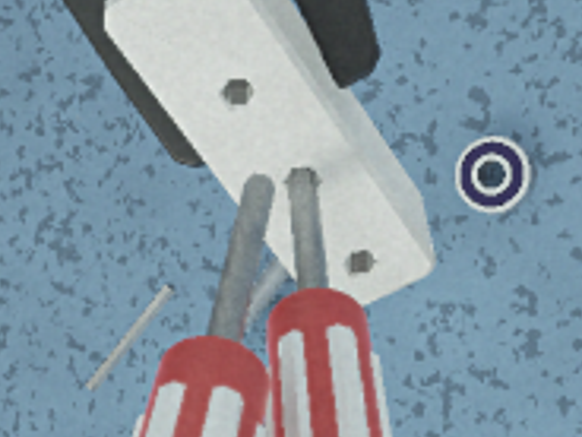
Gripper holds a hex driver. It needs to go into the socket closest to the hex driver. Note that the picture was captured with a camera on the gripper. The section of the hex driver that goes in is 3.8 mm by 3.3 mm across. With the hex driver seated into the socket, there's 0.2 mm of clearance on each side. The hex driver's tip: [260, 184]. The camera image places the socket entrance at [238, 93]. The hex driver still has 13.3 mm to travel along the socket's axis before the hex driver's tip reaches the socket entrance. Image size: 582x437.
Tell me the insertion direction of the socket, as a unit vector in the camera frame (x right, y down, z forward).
[0.05, -0.57, 0.82]
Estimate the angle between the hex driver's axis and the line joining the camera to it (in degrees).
34.0°
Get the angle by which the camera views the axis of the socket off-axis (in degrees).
28.2°
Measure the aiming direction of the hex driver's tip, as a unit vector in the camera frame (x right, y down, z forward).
[0.21, -0.58, 0.78]
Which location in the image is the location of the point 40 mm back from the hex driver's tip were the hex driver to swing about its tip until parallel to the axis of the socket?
[273, 409]
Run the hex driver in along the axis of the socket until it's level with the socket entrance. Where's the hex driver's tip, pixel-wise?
[256, 128]
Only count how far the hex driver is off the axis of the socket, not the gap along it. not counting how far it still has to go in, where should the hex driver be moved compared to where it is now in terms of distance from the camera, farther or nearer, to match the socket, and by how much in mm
nearer, 5.0 mm
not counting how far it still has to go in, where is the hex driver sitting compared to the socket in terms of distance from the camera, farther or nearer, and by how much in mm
farther, 5.0 mm
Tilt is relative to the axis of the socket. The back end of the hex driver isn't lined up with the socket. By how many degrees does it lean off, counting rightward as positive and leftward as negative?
-9.2°
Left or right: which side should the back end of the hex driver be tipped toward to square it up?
Right
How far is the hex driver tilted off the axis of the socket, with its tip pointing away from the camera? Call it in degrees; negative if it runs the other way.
-1.0
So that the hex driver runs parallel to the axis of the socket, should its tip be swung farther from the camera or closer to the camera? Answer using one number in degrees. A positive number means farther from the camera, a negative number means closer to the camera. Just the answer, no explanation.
1.0
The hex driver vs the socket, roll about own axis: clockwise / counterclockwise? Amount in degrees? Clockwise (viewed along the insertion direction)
Can't tell exactly from this view: probably between 24.0° clockwise and 3.0° counterclockwise. A closer look or another angle would help.
